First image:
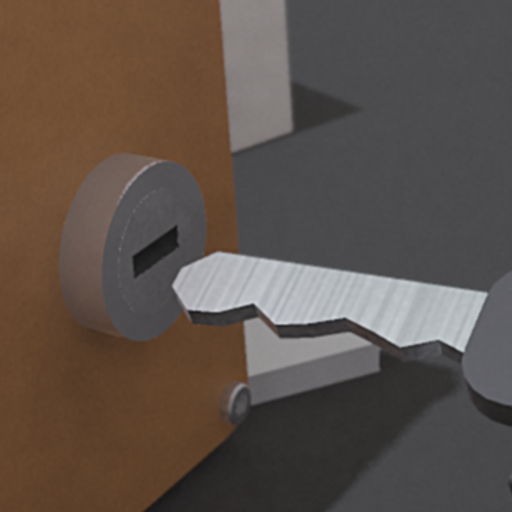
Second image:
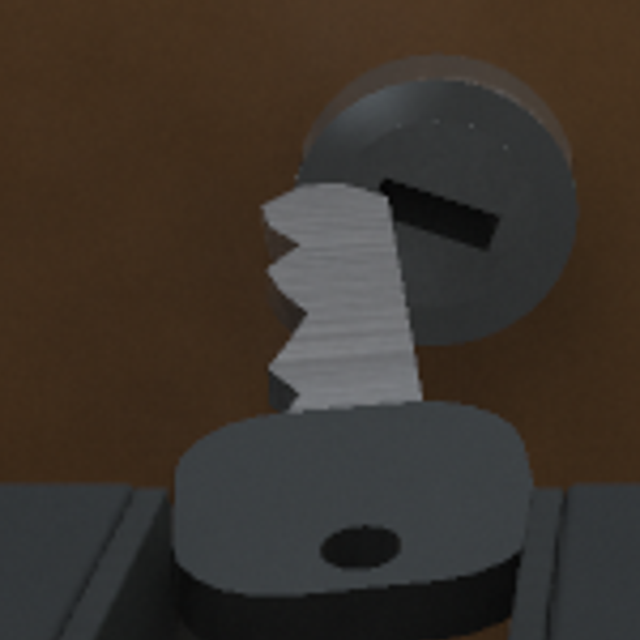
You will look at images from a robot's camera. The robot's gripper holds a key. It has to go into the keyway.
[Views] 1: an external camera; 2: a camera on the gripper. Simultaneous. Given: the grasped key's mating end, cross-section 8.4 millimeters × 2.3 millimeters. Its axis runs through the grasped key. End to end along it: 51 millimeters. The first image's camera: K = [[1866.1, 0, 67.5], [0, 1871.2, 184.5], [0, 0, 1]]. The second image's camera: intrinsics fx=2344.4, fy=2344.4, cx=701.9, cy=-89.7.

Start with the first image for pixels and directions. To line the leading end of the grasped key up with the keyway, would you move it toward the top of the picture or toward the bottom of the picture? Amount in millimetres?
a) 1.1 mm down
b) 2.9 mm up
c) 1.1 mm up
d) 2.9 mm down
b
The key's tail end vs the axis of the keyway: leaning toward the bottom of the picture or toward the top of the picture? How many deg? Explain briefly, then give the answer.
Leading end at [179, 284]
30 mm back along its center line: [449, 328]
If it were straight, that would be at [436, 344]
The difference has a component of 18.4 px toward the top of the picture
At about 10.27 px/mm, that's 18.4 / 10.27 = 1.8 mm
Its tail end leans asin(1.8 / 30) = 3° that way, so its leading end points toward the bottom of the picture
Final answer: up, 3°
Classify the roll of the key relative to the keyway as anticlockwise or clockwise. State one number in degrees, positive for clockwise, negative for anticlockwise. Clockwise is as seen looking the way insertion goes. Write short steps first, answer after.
Across its leading end, its midline runs from [175, 293] to [184, 275]
Matched to the keyway, that would run from [174, 289] to [185, 279]
So it's rolled about 22° anticlockwise
Final answer: -22
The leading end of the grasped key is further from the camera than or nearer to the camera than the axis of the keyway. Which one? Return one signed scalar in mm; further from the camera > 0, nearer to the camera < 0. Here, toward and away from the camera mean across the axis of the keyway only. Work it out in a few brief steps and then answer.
The first image: leading end at [179, 284], keyway at [155, 251]
The second image: leading end at [322, 199], keyway at [435, 214]
Let g be the gap along the axis, d the offset away from the first image's camera, and s the offset downward in the first image
s ≈ 2.9 mm
In the first image it looks 3.2 mm out along the axis: 0.84 g + 0.54 d = 3.2
In the second image it looks -7.7 mm across the axis (right is positive): 0.65 d - 0.76 s = -7.7
Solving: g = 9.2 mm, d = -8.5 mm
Final answer: -8.5
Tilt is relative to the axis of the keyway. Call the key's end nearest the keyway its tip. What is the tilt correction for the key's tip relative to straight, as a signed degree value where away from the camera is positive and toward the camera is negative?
+5°
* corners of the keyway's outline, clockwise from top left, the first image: [131, 256], [176, 224], [179, 247], [134, 279]
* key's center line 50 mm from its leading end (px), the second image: [365, 607]
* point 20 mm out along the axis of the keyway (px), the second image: [430, 329]
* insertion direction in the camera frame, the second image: [-0.09, -0.24, 0.97]
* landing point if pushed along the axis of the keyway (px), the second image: [330, 153]
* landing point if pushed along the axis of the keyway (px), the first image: [109, 267]
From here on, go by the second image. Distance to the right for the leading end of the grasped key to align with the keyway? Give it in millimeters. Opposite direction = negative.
8.0
